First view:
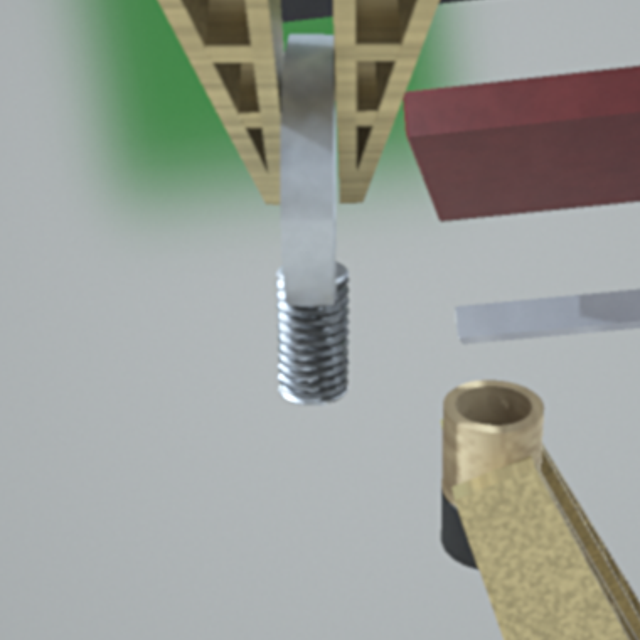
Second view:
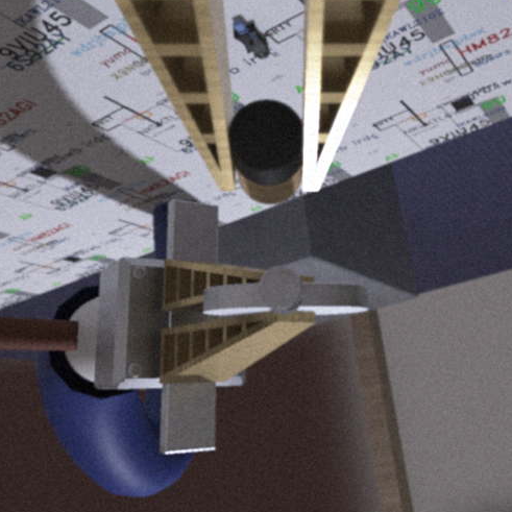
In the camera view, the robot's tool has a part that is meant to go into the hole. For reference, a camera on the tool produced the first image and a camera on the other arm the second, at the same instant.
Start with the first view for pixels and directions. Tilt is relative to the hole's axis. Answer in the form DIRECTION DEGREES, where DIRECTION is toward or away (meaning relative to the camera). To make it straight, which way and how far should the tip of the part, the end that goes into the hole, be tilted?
away 2
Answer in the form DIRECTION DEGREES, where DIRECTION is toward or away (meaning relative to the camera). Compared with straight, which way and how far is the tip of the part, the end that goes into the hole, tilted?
toward 2
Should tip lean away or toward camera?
away
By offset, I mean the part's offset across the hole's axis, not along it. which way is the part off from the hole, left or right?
left
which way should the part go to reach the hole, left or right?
right
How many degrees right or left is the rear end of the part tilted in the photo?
2° right.
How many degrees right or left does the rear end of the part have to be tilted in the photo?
2° left.
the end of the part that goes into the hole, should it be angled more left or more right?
right
